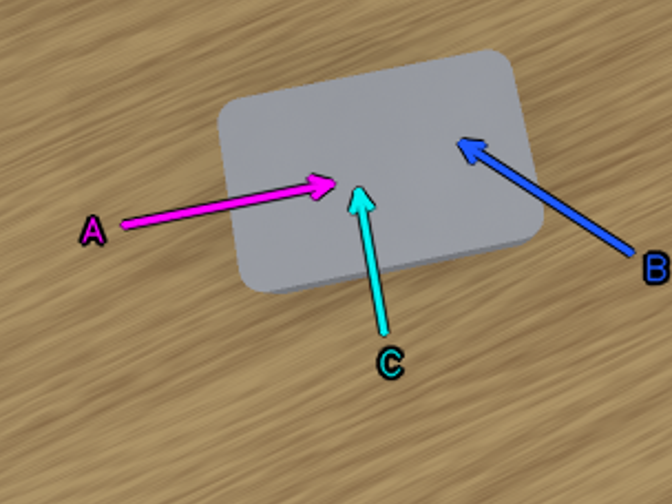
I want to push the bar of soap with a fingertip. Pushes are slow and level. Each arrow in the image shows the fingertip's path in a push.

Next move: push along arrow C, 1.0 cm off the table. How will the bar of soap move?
It slides, and turns clockwise by about 15° (seen from above).
